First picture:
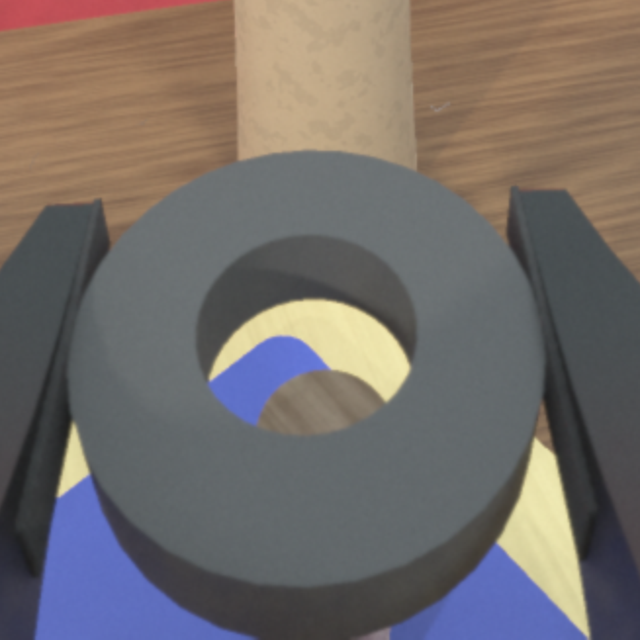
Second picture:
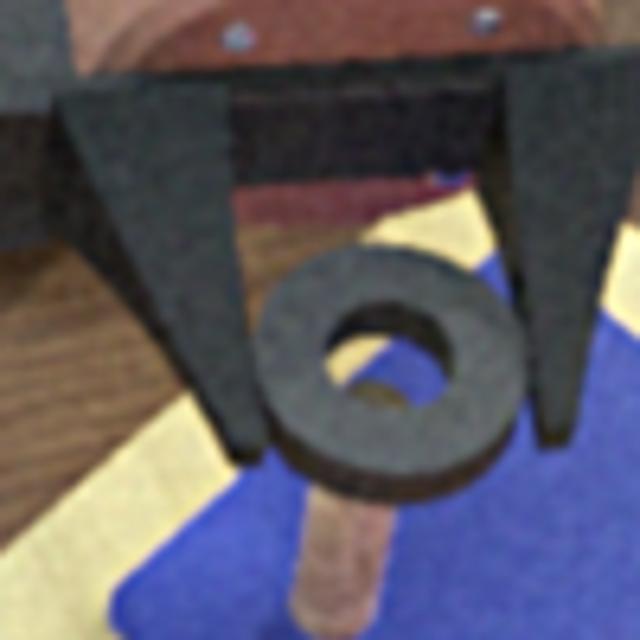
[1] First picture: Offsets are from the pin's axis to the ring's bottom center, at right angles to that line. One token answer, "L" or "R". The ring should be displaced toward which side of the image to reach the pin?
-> R
